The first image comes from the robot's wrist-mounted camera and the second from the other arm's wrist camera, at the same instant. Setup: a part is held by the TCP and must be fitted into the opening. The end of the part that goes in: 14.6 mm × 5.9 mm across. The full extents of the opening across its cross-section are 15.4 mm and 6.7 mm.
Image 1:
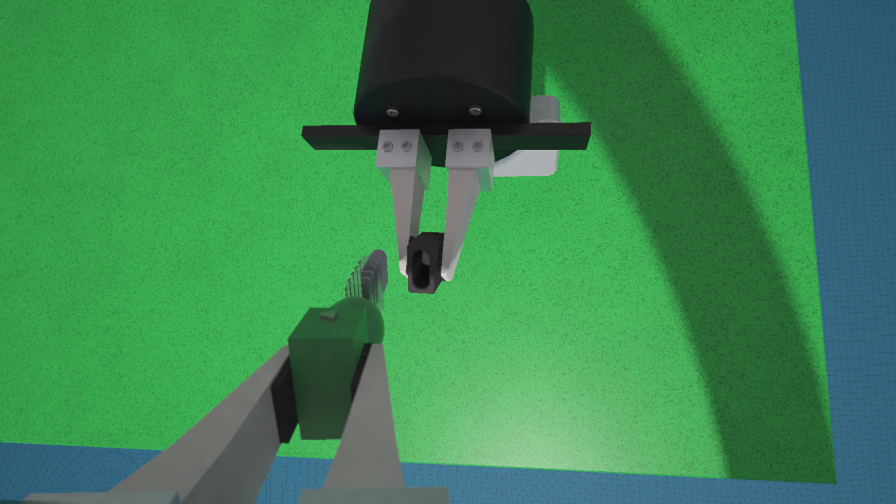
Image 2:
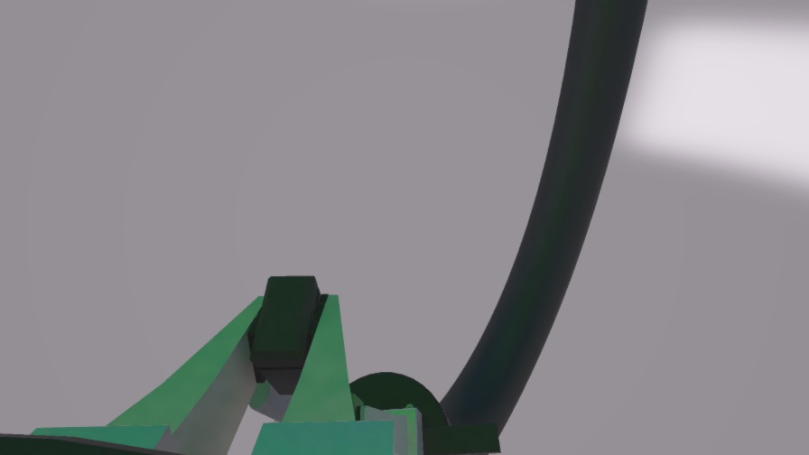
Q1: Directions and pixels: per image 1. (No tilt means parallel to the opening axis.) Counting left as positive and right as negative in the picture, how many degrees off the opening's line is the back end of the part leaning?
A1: -11°
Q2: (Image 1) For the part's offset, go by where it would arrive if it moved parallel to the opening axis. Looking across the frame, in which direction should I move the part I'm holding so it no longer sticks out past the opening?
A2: To the right.
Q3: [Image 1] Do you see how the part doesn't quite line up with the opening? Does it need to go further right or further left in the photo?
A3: It needs to go further right.
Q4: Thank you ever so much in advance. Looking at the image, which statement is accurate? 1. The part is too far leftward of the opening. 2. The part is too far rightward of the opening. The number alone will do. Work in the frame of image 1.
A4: 1
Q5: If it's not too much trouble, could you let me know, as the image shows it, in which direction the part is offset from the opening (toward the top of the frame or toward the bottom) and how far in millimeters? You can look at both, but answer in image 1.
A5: Toward the top of the frame, 2.9 mm
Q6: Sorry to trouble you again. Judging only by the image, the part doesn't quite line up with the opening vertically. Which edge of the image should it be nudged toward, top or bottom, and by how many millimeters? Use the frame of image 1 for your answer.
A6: Bottom, 2.9 mm
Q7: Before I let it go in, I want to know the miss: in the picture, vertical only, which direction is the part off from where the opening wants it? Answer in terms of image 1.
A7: Up
